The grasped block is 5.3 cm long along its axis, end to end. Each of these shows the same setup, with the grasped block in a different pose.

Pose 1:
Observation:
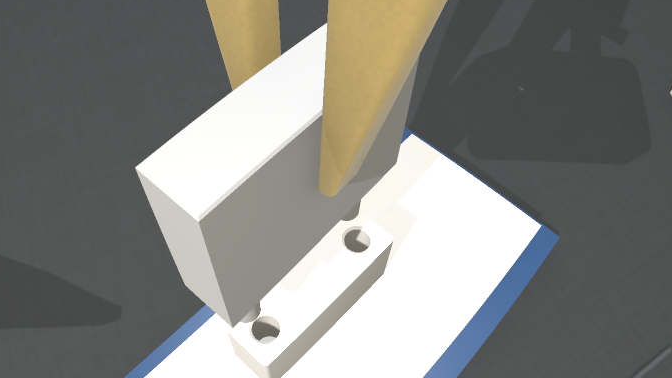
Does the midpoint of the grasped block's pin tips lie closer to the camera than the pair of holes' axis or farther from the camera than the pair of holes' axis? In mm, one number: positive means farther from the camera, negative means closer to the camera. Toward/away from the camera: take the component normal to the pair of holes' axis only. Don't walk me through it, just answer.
-1.1
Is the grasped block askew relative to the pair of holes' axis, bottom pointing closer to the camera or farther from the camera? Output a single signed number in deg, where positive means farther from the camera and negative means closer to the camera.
0
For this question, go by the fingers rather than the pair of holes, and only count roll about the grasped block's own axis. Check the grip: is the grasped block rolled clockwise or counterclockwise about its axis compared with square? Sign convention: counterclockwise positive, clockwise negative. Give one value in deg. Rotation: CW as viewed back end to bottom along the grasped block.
0
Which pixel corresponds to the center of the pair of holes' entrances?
[313, 282]
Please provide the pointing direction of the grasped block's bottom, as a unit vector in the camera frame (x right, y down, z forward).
[0.01, 0.53, 0.85]

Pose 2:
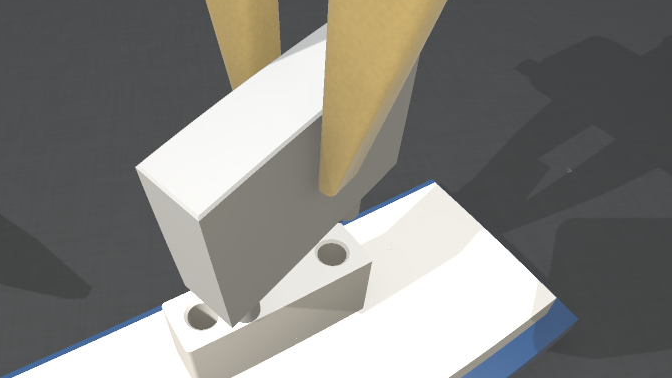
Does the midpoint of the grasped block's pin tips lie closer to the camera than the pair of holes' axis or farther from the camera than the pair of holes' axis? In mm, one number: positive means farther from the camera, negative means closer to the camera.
4.2
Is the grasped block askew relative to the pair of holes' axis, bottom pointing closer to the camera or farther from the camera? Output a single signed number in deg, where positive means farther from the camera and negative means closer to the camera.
11
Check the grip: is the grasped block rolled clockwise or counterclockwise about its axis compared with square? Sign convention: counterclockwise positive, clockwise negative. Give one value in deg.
0
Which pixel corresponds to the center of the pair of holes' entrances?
[269, 282]
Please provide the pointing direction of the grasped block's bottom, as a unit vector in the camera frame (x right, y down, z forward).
[0.01, 0.53, 0.85]

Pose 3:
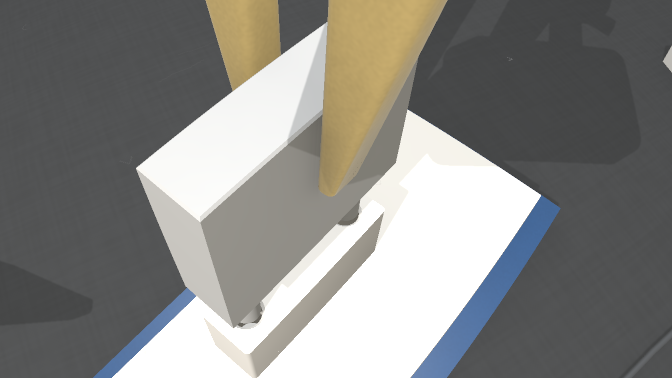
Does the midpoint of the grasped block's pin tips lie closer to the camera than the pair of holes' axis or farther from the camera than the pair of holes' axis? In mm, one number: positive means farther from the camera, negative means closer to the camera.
0.1
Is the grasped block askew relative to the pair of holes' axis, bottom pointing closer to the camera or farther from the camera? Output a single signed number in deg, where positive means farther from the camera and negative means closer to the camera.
0
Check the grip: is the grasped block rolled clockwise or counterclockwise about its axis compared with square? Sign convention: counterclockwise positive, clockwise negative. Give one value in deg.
0
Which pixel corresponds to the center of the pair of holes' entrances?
[297, 259]
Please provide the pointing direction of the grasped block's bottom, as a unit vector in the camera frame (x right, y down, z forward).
[0.01, 0.53, 0.85]

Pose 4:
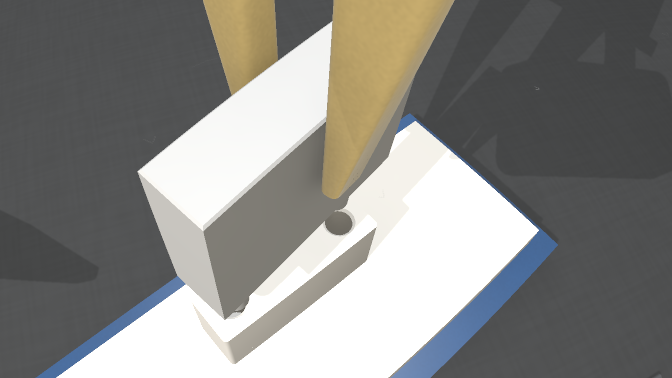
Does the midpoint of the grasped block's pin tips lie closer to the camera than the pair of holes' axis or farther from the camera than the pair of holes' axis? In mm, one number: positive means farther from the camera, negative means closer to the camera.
-0.1
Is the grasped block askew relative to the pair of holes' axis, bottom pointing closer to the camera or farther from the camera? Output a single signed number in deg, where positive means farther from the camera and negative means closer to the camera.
2
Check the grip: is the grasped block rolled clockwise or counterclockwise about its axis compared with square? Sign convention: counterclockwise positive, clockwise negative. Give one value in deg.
0
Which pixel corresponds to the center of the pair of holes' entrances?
[286, 260]
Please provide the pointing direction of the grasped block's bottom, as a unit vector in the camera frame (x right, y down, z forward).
[-0.05, 0.47, 0.88]

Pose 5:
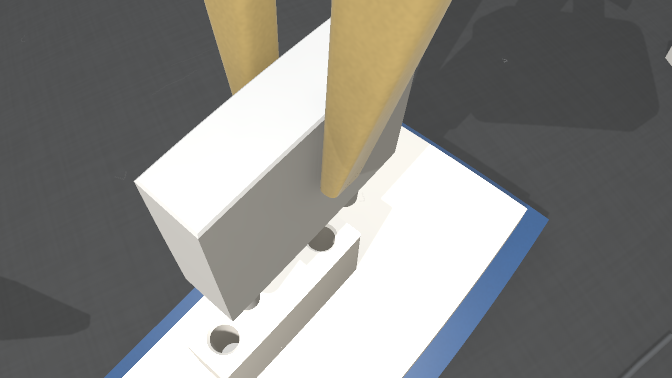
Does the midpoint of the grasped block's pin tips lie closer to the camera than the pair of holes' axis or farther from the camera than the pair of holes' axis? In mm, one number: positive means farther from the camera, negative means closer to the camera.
6.2
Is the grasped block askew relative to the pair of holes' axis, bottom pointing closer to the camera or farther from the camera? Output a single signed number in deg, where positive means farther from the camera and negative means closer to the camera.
3
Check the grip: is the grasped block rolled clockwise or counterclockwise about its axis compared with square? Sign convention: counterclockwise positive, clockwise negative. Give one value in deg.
0
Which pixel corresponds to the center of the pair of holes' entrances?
[274, 286]
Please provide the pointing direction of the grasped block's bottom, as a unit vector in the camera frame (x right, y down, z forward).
[0.01, 0.46, 0.89]

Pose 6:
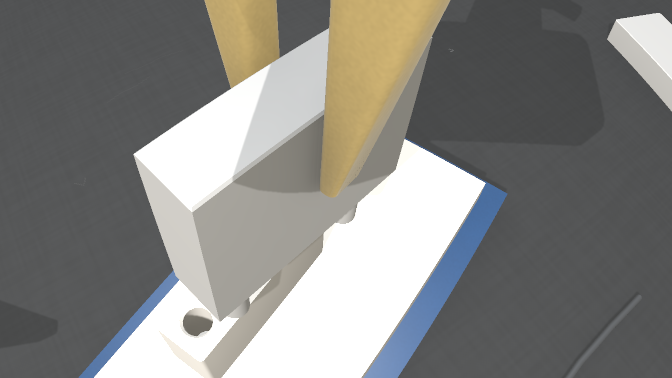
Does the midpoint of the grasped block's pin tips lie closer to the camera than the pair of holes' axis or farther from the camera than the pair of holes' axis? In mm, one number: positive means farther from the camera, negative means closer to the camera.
-1.6
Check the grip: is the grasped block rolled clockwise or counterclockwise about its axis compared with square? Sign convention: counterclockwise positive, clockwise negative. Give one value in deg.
-3
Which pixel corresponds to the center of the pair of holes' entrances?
[243, 266]
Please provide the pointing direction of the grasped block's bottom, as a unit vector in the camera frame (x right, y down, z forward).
[-0.03, 0.53, 0.85]

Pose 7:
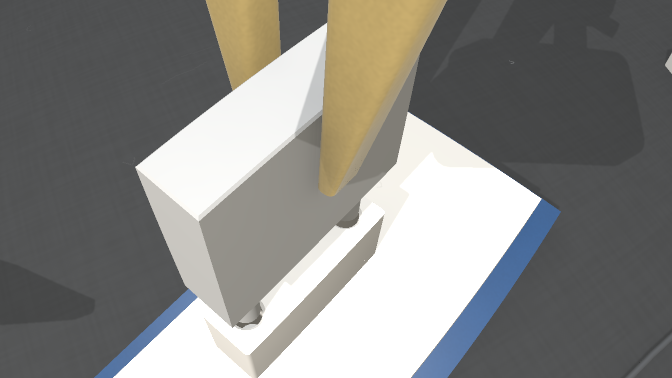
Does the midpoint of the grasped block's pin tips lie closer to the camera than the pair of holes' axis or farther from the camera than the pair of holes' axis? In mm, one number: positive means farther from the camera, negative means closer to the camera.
0.0
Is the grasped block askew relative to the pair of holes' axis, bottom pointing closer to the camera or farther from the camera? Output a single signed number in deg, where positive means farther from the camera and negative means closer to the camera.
0
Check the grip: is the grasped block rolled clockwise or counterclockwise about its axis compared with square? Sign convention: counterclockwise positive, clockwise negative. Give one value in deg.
0
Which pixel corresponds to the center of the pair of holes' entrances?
[298, 261]
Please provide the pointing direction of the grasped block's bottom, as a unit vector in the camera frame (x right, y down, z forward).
[0.01, 0.53, 0.85]

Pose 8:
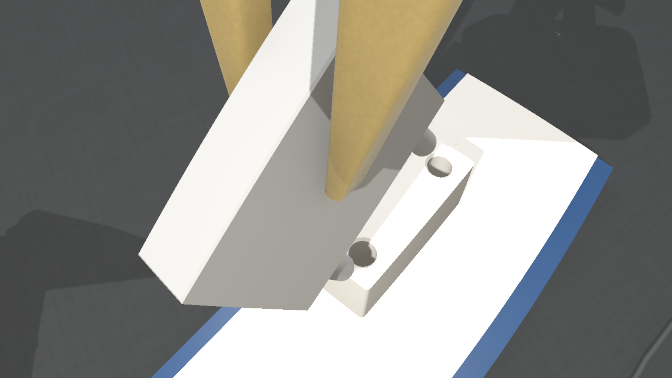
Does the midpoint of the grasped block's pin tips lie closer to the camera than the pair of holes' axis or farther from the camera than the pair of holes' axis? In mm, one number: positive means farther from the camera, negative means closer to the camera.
-8.7
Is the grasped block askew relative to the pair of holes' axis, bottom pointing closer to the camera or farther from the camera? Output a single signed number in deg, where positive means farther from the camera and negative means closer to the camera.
25
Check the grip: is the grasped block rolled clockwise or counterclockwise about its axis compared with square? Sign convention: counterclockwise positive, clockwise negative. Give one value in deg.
1
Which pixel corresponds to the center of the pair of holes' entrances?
[404, 206]
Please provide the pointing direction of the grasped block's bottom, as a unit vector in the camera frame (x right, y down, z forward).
[0.52, 0.17, 0.84]
